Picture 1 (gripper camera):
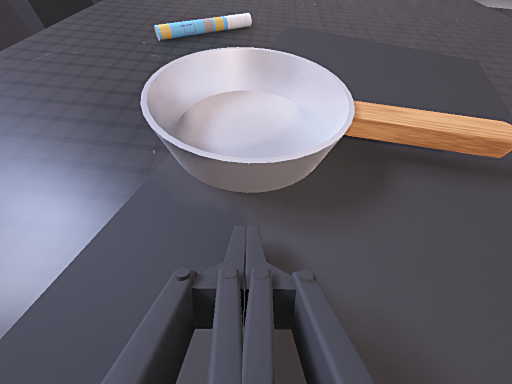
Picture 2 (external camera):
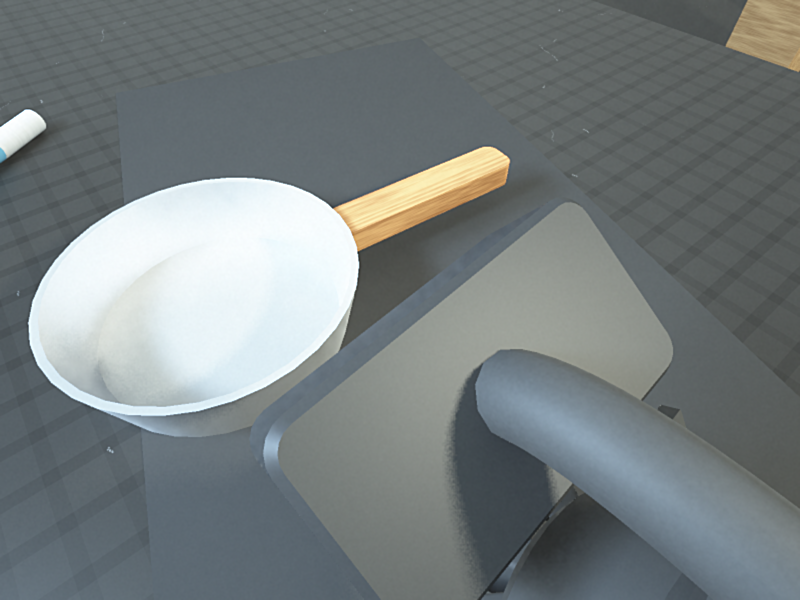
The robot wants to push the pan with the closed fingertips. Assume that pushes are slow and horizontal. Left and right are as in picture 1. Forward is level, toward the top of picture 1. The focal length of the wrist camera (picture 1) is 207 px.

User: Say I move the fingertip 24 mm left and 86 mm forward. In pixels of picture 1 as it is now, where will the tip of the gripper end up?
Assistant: [218, 133]

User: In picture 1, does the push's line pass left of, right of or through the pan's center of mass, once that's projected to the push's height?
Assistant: Left of it

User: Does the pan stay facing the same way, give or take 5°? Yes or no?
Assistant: No
